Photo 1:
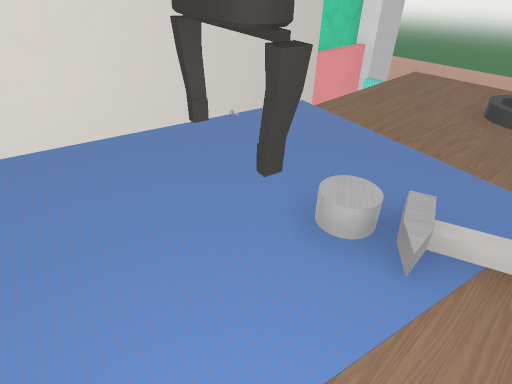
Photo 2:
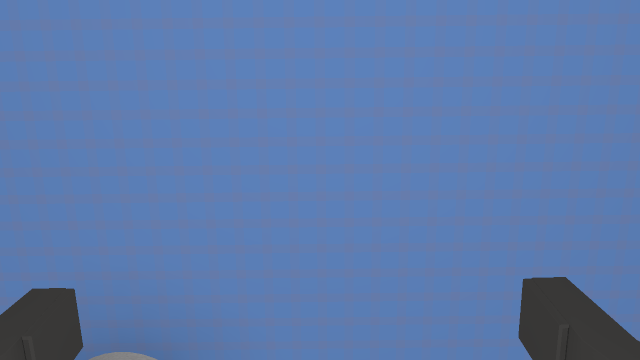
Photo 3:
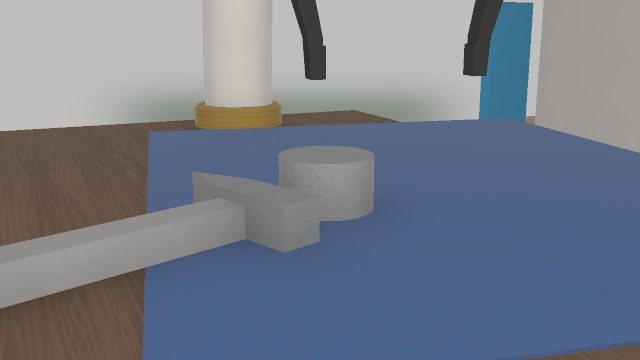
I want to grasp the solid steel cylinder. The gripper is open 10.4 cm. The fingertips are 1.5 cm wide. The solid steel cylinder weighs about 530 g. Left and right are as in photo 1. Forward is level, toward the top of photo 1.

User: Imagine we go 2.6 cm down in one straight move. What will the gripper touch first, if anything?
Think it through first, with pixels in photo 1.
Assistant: Path of the gripper's tip: (229, 142) to (229, 169)
Height above the table: 6.6 cm to 4.0 cm
Nothing is in the way.
Answer: Nothing
